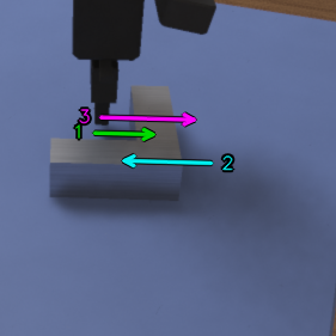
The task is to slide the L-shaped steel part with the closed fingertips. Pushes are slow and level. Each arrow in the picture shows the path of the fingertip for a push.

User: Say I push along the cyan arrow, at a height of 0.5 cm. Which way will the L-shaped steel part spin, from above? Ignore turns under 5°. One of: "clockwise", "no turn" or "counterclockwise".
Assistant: no turn

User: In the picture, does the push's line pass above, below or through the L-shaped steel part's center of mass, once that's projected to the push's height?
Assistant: Through it

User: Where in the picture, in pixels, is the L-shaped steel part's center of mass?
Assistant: (132, 150)

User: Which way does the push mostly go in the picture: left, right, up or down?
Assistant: left

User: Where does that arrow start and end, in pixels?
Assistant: From (211, 163) to (124, 160)
